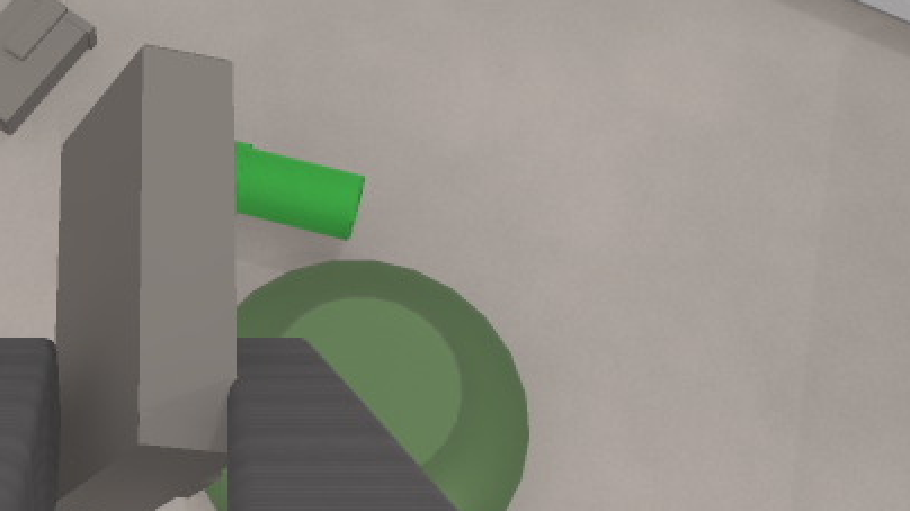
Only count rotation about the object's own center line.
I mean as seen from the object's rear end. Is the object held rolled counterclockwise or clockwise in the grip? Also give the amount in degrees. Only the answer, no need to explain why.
clockwise, 23 deg
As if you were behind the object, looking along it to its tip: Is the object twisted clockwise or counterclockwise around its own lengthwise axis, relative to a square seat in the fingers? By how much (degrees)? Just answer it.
clockwise, 23 deg
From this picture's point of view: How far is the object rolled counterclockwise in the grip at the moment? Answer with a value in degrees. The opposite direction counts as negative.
-23
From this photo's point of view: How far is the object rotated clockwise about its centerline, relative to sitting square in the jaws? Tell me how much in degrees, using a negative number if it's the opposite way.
23
